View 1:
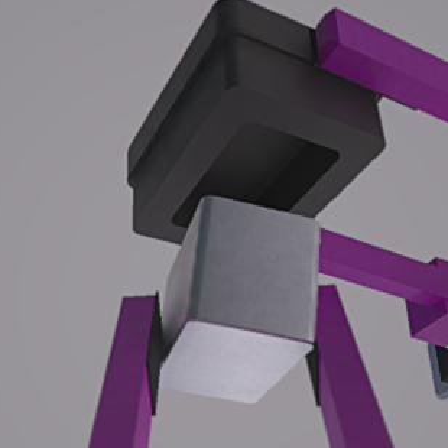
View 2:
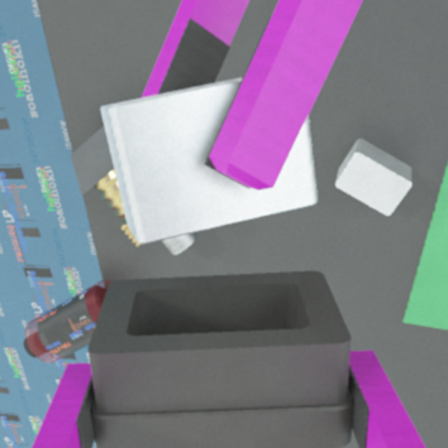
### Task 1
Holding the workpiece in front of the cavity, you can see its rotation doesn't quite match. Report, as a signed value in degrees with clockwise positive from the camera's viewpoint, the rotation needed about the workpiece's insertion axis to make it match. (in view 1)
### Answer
+13 degrees
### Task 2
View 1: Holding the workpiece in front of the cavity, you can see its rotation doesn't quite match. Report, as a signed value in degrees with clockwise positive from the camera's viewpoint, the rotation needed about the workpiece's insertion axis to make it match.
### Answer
+13 degrees
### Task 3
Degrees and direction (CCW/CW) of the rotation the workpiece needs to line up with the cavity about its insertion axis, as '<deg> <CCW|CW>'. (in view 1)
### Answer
13 CW
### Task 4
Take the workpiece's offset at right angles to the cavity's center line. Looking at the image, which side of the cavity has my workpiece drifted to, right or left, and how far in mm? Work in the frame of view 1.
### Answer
Left, 3.8 mm
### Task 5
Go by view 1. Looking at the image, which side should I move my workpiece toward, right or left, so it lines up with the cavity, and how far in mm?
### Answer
Right, 3.8 mm
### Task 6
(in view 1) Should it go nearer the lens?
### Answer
No
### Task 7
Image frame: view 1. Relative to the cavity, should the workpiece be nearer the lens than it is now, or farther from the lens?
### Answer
Farther
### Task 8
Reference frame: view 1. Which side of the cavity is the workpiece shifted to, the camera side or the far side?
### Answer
The camera side, 3.6 mm.
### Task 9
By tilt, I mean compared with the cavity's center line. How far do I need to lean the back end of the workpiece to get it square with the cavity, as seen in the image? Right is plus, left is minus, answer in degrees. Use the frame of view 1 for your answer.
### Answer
9°
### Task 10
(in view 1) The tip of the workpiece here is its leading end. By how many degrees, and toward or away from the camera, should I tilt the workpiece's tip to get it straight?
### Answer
4 degrees, away from the camera.
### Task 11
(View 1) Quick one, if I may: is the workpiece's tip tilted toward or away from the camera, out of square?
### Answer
Toward
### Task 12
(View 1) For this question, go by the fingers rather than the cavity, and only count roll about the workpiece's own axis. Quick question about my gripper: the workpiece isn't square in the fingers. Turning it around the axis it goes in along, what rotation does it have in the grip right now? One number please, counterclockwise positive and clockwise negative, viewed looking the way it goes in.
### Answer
-17°
